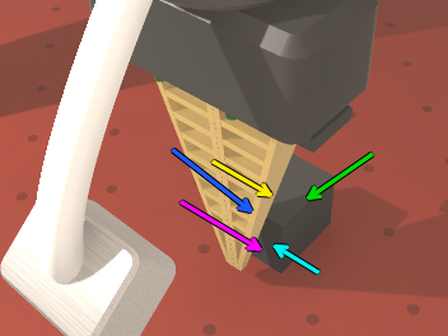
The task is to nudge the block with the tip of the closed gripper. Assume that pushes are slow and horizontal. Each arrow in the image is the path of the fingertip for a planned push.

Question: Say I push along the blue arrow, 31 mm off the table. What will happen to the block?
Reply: It slides, and turns counterclockwise by about 25° (seen from above).
